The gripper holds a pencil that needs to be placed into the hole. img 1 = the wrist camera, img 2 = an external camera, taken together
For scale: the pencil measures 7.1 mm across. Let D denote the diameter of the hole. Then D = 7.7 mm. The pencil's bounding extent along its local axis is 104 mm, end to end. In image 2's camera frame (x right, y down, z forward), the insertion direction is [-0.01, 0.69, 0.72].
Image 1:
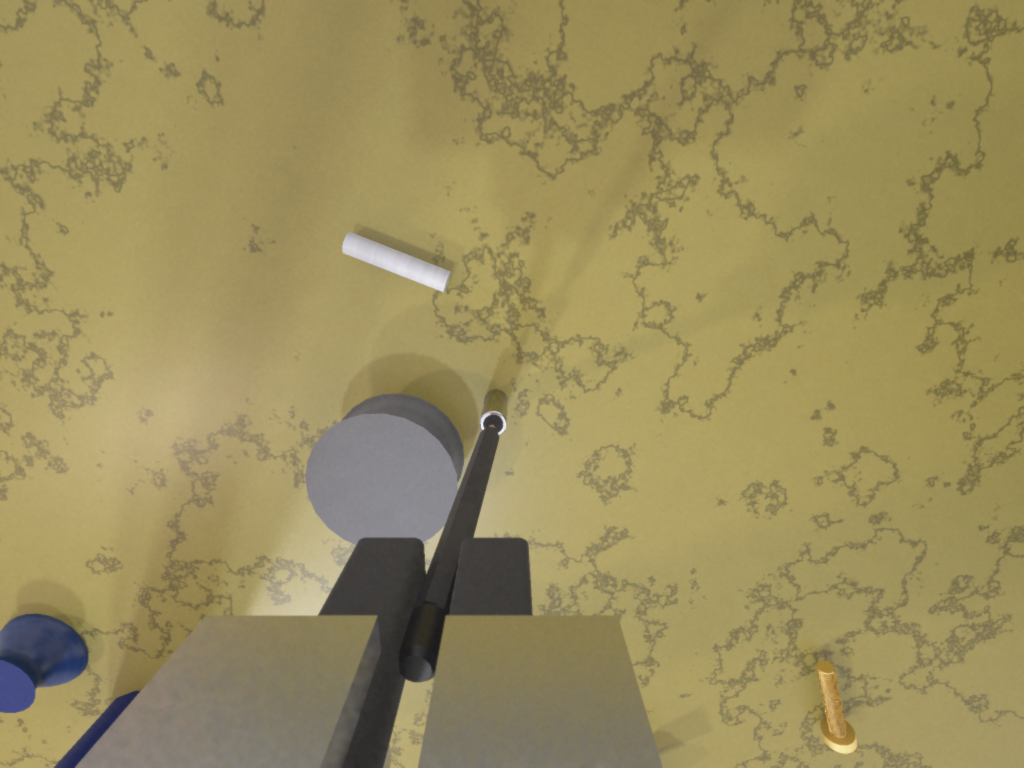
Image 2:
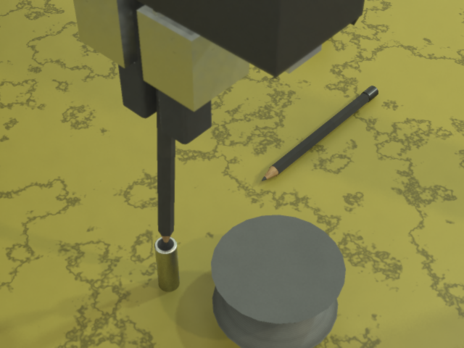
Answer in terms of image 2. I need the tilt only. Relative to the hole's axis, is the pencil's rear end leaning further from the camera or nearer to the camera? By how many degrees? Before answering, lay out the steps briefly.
If it were straight, the pencil would be seen about 39° from end-on
It's seen about 36° from end-on
Its rear end leans 39 - 36 = 3° nearer to the camera, so its leading end points further from the camera
=> 3° nearer
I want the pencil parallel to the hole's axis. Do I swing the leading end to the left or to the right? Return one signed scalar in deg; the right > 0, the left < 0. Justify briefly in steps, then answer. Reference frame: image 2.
Leading end at (165,243)
50 mm back along its center line: (166,170)
If it were straight, that would be at (159,166)
The difference has a component of 6.6 px to the right
At about 2.5 px/mm, that's 6.6 / 2.5 = 2.6 mm
Its rear end leans asin(2.6 / 50) = 3° that way, so its leading end points to the left
=> 3
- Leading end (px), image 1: (493,424)
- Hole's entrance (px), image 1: (493,424)
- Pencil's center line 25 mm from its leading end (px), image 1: (484,452)
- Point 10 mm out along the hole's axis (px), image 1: (492,434)
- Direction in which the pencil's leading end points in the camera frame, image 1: [0.07, -0.27, 0.96]
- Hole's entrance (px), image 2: (165,244)
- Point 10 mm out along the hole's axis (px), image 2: (164,230)
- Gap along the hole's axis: 0.2 mm
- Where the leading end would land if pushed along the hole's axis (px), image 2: (166,244)
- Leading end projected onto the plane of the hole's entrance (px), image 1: (493,424)
